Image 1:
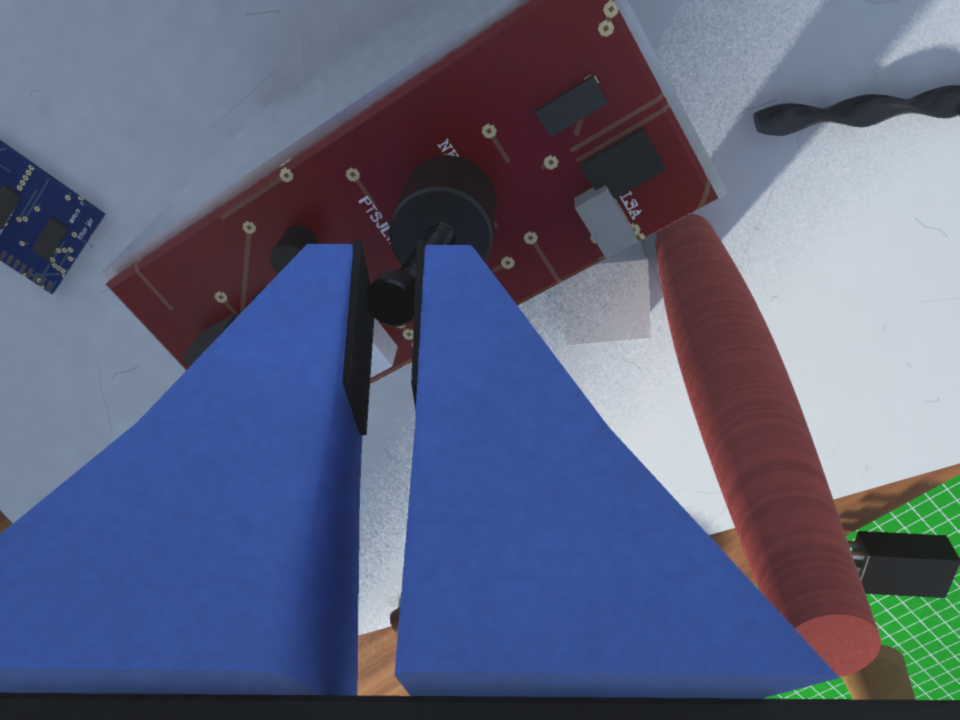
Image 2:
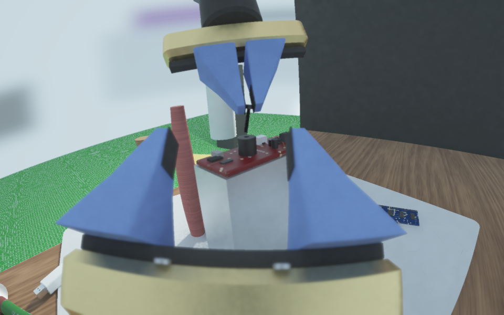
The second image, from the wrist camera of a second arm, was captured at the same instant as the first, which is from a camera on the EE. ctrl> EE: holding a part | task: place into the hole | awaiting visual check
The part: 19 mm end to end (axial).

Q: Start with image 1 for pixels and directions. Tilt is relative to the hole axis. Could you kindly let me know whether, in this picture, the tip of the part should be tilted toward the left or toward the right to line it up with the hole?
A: The tip should be tilted toward the left.
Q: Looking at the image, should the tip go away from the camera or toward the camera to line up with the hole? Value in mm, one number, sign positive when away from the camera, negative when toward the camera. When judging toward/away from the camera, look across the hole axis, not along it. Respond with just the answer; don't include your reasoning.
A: 2.5
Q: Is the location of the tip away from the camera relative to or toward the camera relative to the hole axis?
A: Toward
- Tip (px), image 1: (442, 232)
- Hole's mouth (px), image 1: (440, 237)
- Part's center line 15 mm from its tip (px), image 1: (403, 286)
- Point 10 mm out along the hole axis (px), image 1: (432, 271)
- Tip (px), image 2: (245, 132)
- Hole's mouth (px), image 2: (246, 136)
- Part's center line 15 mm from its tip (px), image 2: (248, 111)
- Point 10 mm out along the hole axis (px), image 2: (245, 122)
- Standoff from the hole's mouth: 3.9 mm
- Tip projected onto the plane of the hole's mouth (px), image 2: (246, 137)
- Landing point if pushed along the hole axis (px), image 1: (445, 220)
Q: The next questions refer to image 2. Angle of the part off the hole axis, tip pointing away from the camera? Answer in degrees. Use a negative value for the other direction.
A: -1
